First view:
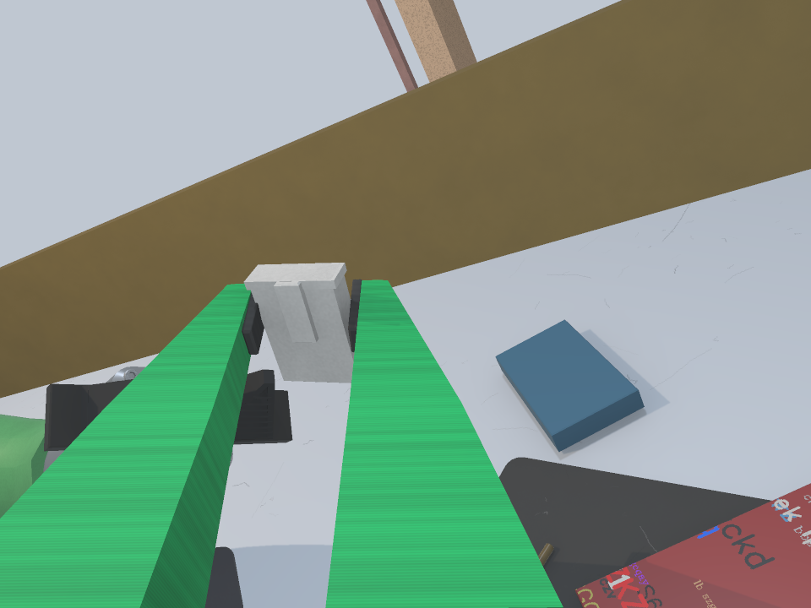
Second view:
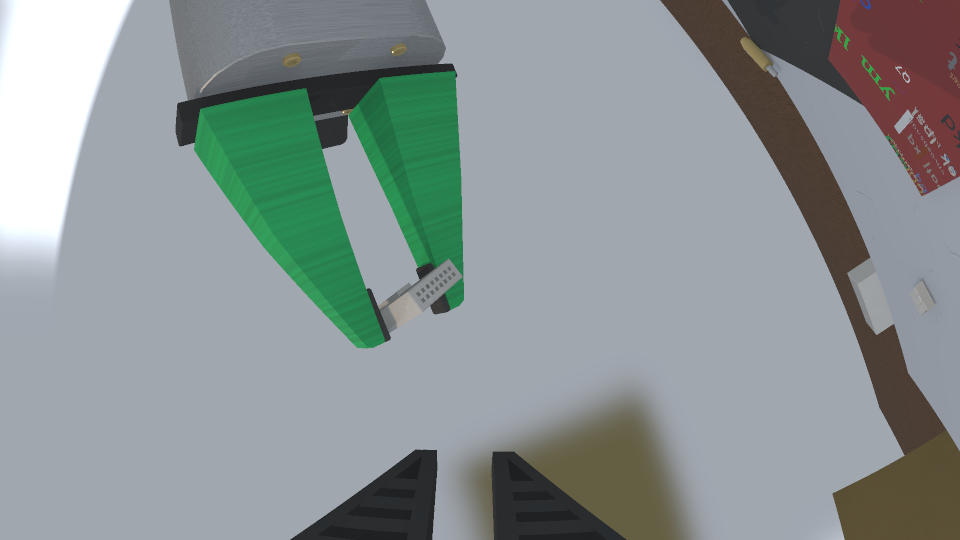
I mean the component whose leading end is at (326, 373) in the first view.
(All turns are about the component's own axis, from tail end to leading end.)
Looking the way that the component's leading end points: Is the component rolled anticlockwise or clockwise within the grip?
Clockwise
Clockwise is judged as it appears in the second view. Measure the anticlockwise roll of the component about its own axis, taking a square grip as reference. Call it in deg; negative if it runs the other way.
+13
